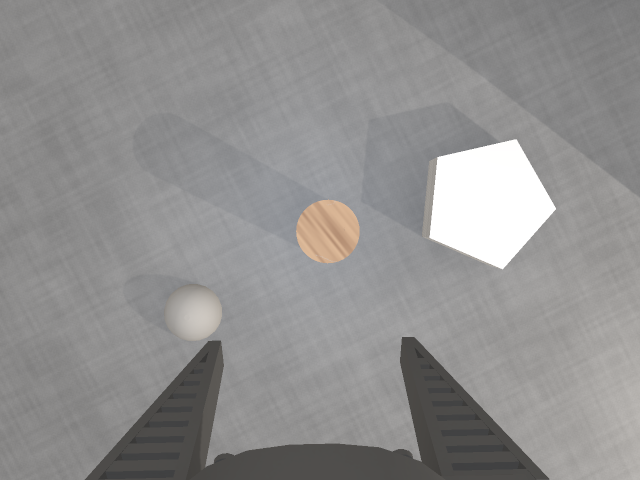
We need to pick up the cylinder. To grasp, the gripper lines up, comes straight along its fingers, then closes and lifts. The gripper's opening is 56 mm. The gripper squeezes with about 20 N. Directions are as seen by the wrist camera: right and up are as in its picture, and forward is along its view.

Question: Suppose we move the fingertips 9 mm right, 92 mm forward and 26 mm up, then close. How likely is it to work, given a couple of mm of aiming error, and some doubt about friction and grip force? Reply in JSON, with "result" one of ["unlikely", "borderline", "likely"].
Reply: {"result": "borderline"}

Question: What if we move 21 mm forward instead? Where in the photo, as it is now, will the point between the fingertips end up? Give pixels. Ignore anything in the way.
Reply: (312, 338)

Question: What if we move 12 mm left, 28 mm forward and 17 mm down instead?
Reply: (279, 381)

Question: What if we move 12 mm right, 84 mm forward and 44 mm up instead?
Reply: (340, 220)
